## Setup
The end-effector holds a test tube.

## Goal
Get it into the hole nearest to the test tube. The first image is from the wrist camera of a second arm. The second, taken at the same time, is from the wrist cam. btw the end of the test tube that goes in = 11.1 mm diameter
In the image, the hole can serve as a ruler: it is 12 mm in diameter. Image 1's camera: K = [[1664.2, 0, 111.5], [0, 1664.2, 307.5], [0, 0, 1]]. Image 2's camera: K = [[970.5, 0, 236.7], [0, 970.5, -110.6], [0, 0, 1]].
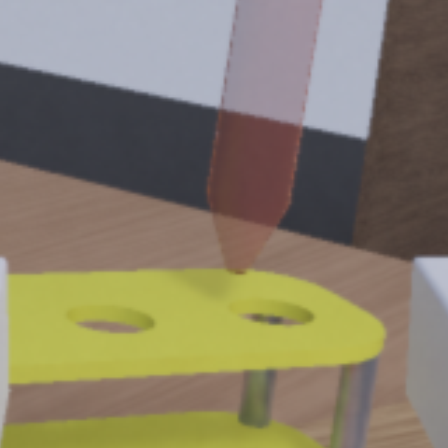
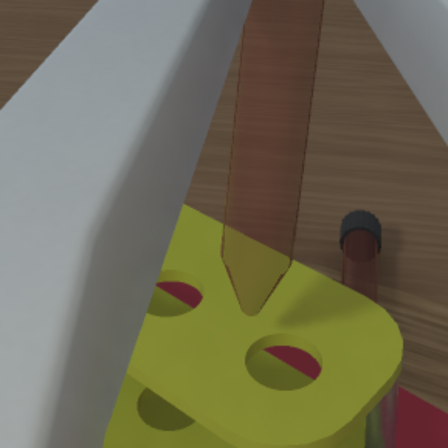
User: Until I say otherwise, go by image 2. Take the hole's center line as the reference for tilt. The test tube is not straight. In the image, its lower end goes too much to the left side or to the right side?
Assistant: left

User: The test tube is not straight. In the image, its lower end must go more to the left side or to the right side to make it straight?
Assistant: right

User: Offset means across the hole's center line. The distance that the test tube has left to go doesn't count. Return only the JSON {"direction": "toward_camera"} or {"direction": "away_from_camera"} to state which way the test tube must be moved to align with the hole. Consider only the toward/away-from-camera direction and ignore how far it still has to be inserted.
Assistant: {"direction": "toward_camera"}

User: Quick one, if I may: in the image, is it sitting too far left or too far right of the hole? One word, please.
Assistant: left
